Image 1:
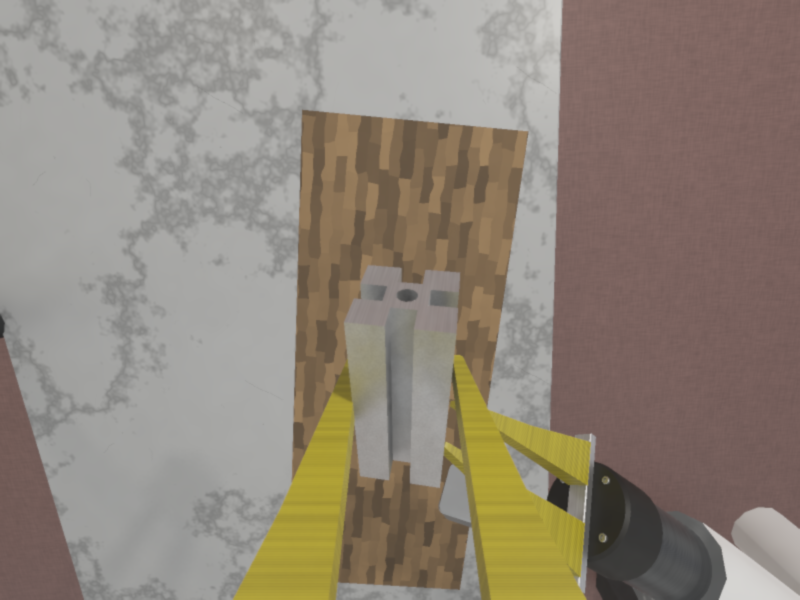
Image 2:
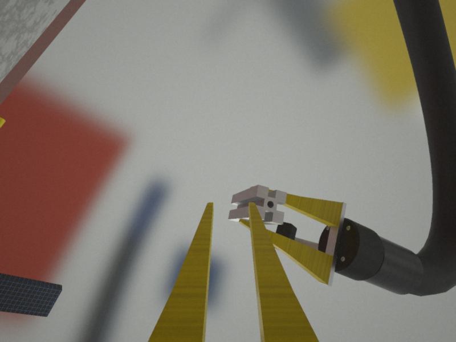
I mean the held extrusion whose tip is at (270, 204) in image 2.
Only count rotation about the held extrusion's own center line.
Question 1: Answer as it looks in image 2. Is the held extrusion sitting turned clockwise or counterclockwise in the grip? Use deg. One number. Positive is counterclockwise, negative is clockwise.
9
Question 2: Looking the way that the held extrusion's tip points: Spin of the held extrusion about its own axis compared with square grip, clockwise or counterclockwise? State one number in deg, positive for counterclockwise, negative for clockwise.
-9
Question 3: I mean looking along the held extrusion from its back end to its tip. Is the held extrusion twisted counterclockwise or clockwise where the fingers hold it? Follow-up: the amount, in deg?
Clockwise, 9°
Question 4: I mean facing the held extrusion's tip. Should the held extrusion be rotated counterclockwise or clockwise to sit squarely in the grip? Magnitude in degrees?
Clockwise, 9°
